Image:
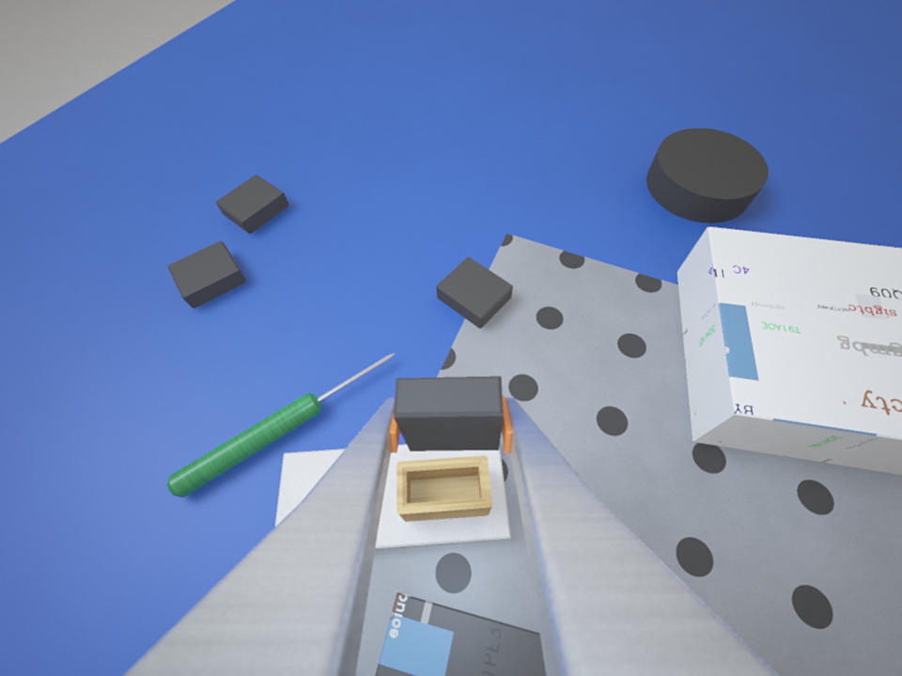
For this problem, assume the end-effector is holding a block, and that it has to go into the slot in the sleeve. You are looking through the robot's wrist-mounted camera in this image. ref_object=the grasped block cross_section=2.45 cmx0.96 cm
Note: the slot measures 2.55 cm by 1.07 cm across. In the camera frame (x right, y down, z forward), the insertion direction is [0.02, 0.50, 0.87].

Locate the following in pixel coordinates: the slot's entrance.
[443, 483]
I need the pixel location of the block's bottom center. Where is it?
[454, 434]
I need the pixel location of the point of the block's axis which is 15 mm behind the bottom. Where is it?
[451, 416]
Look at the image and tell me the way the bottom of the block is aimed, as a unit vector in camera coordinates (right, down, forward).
[0.05, 0.50, 0.87]
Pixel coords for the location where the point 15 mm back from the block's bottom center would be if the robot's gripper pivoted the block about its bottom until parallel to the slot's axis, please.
[453, 416]
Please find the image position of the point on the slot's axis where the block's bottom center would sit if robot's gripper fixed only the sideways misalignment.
[439, 456]
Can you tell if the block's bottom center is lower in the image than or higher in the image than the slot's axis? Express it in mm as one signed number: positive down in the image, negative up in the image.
-6.2
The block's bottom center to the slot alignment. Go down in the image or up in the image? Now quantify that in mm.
6.2 mm down
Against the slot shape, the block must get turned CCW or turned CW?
CCW
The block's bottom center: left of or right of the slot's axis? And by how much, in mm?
4.2 mm right
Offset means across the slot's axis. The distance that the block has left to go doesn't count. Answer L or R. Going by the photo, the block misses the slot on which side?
R
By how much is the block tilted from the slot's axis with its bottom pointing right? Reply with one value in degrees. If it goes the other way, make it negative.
+2
